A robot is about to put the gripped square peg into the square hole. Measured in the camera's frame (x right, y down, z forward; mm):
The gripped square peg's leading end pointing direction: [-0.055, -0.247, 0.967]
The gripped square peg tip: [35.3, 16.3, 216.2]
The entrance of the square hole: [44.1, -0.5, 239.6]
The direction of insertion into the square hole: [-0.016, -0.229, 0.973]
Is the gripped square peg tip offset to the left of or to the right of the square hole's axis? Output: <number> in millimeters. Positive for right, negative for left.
-9.2
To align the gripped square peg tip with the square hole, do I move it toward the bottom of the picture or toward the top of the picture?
Up
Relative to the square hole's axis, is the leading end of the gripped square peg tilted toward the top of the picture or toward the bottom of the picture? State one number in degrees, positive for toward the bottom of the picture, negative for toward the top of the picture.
-1.1
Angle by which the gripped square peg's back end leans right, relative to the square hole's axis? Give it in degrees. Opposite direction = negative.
2.3
